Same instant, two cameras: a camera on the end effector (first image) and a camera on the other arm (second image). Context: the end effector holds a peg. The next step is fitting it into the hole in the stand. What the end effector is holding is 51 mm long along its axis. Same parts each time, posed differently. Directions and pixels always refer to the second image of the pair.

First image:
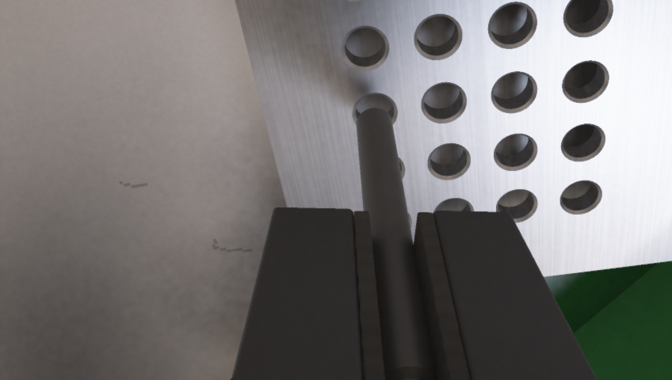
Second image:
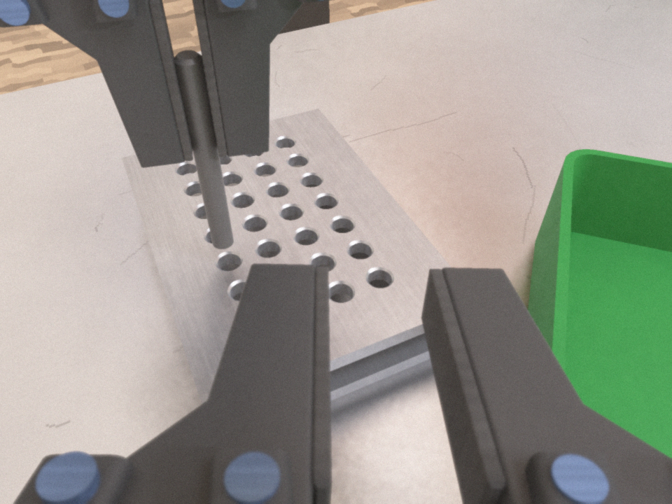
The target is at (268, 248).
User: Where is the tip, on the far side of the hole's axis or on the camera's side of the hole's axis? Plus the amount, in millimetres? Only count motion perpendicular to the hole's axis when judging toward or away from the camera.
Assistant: 1 mm to the camera's side
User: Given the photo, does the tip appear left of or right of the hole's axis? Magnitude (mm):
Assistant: 11 mm left
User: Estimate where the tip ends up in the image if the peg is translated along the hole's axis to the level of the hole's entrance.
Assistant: (226, 257)
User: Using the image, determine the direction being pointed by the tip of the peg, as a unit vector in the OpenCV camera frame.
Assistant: [-0.01, 0.69, 0.72]

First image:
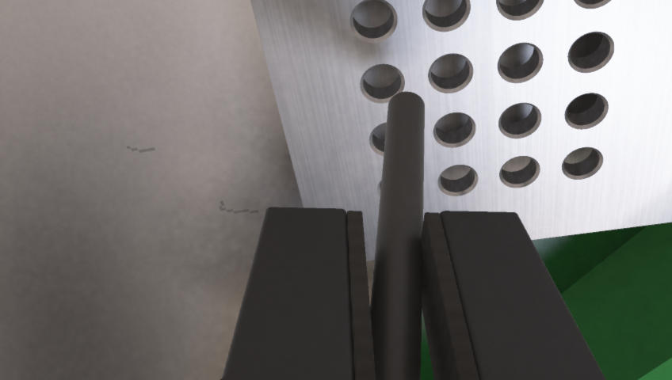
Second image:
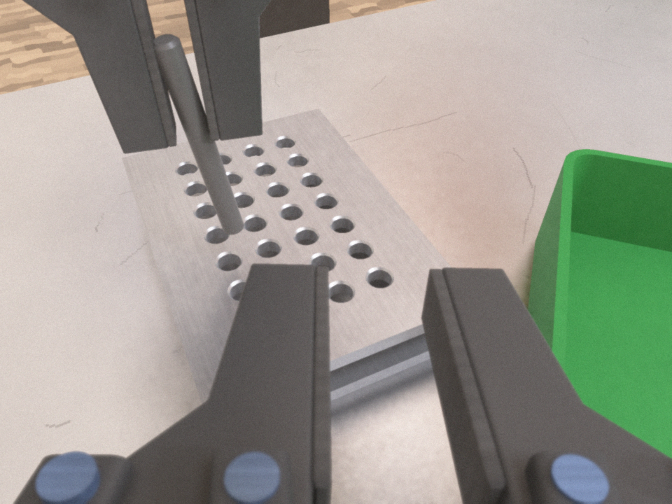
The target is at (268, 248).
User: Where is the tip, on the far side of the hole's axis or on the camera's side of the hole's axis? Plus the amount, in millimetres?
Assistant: 0 mm
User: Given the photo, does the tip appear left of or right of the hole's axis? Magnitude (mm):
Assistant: 8 mm left
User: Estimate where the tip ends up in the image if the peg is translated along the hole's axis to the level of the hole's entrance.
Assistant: (239, 254)
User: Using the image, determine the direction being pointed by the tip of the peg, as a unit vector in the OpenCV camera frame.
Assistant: [0.11, 0.65, 0.75]

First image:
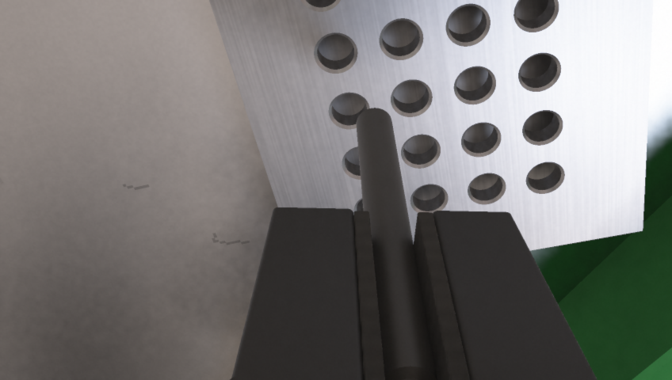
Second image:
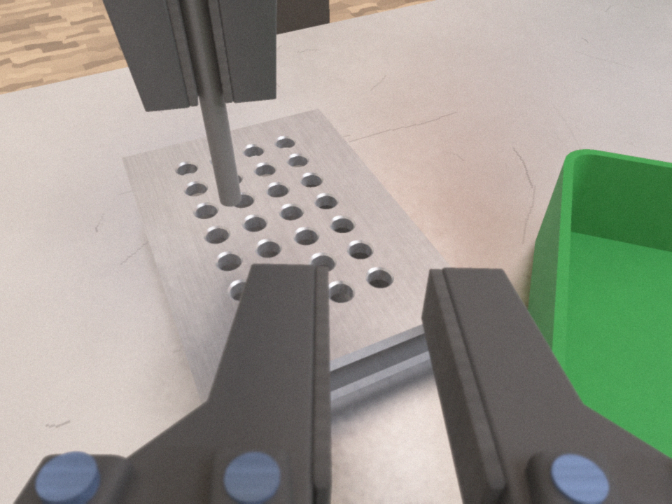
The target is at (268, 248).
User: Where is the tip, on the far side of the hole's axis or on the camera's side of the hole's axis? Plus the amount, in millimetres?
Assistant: 4 mm to the far side
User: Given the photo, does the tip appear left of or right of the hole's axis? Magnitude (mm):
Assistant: 8 mm left
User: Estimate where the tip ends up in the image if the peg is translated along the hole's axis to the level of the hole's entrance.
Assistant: (238, 243)
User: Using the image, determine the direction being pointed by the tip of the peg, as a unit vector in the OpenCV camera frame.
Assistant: [0.00, 0.70, 0.72]

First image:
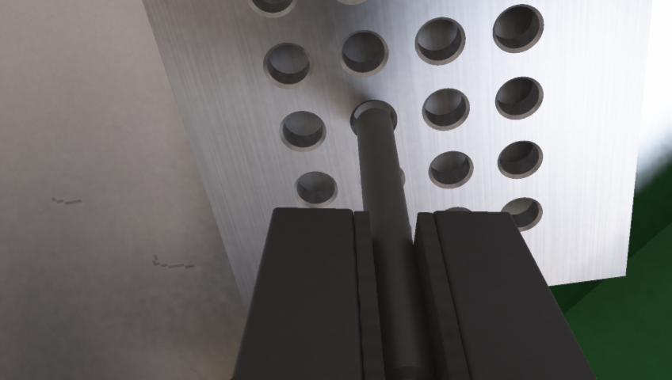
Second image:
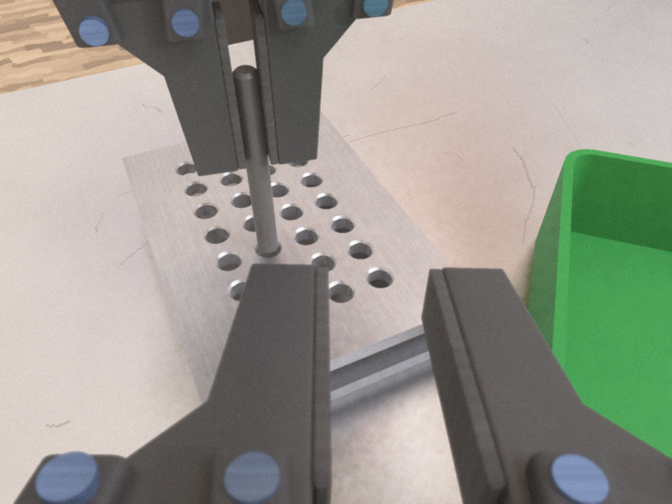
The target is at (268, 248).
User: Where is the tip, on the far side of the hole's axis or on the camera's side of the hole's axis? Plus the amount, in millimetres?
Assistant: 0 mm
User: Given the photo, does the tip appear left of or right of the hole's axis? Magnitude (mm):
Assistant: 0 mm
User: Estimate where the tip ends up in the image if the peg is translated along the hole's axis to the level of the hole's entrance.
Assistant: (268, 248)
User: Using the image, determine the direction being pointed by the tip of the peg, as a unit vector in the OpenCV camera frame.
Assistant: [0.00, 0.70, 0.72]

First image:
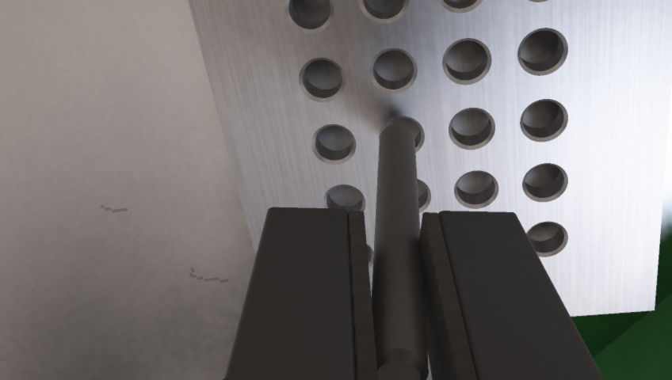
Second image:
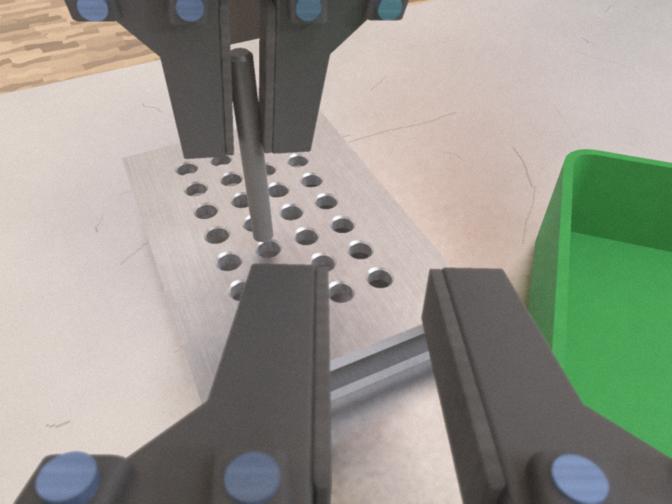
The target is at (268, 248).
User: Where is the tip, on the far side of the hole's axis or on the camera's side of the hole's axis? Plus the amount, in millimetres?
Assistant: 1 mm to the far side
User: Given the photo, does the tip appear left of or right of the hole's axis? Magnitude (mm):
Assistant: 1 mm left
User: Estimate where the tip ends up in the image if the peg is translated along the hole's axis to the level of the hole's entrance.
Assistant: (264, 245)
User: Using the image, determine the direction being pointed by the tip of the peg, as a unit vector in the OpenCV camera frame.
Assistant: [0.00, 0.70, 0.71]

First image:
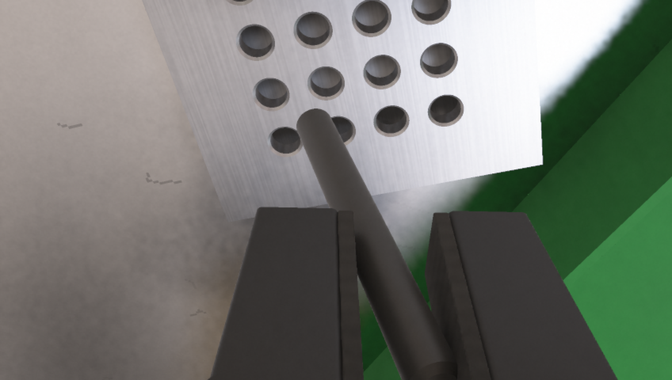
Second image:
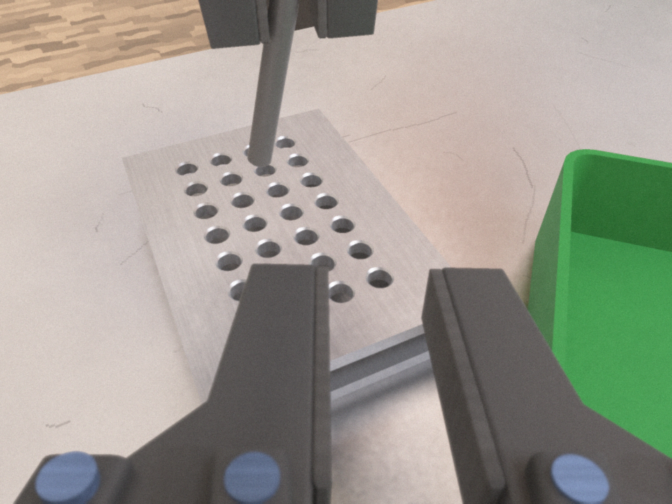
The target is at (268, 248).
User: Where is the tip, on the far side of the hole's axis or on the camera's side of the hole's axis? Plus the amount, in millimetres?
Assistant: 2 mm to the camera's side
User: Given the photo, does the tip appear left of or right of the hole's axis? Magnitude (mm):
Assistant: 0 mm
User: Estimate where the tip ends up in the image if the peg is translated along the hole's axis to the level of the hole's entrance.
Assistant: (270, 254)
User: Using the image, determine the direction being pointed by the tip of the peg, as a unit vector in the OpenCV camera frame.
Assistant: [-0.22, 0.71, 0.66]
